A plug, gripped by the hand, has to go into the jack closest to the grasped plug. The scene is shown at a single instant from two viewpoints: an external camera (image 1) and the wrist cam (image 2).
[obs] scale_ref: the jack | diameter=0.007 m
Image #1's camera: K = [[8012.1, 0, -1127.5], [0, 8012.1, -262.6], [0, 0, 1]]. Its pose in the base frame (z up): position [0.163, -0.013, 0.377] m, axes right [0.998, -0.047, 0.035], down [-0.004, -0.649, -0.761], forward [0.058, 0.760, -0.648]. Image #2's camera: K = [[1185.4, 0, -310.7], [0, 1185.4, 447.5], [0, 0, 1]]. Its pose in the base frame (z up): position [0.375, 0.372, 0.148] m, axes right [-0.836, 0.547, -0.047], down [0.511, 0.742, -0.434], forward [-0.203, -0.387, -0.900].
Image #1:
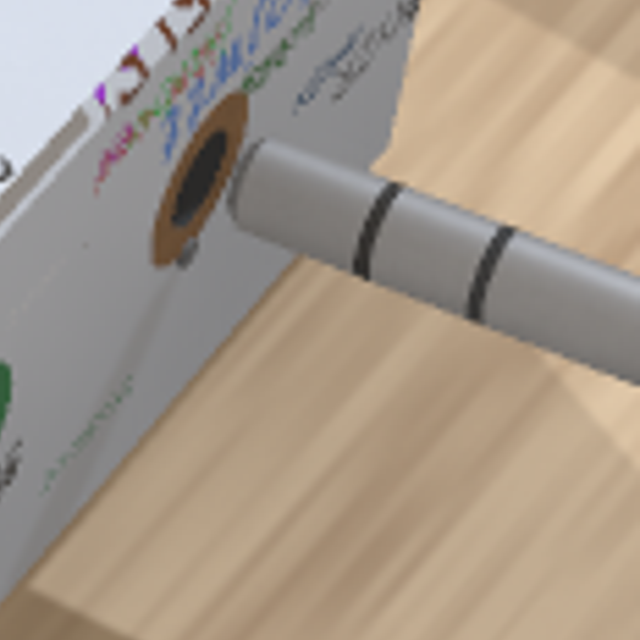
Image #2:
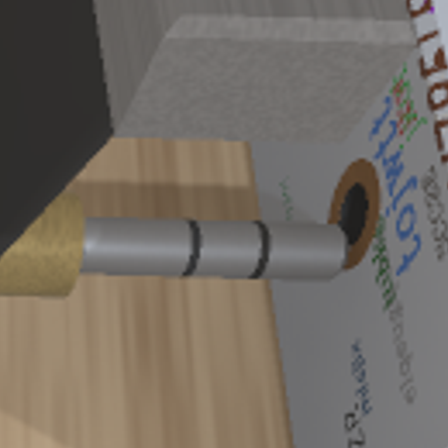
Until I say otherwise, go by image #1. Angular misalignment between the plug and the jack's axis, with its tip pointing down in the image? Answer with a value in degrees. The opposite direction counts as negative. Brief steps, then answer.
Tip at [242, 177]
20 mm back along its center line: [541, 293]
If it were straight, that would be at [531, 315]
The difference has a component of 23.6 px up in the image
At about 16.33 px/mm, that's 23.6 / 16.33 = 1.4 mm
Its rear end leans asin(1.4 / 20) = 4° that way, so its tip points down in the image
Final answer: +4
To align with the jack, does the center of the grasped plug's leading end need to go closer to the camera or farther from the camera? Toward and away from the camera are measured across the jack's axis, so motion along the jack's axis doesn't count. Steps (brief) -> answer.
Image #1: tip at [242, 177], jack at [199, 179]
Image #2: tip at [338, 252], jack at [353, 214]
Let g be the gap along the axis, d the offset away from image #1's camera, and s the offset downward in image #1
s ≈ -1.3 mm
In image #1 it looks 2.3 mm out along the axis: 0.96 g + 0.26 d = 2.3
In image #2 it looks 4.2 mm across the axis (down is positive): 0.99 d - 0.11 s = 4.2
Solving: g = 1.3 mm, d = 4.1 mm
Final answer: Closer
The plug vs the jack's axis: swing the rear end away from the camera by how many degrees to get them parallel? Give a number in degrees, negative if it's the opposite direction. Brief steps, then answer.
If it were straight, the plug would be seen about 75° from end-on
It's seen about 75° from end-on
Its rear end leans 75 - 75 = 0°
Final answer: 0
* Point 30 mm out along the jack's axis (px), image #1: [638, 389]
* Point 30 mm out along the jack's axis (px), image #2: [77, 203]
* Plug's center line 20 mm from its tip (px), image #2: [157, 247]
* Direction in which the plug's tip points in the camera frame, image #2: [1.00, 0.03, -0.01]
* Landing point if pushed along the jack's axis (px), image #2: [350, 253]
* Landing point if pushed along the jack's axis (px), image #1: [224, 168]
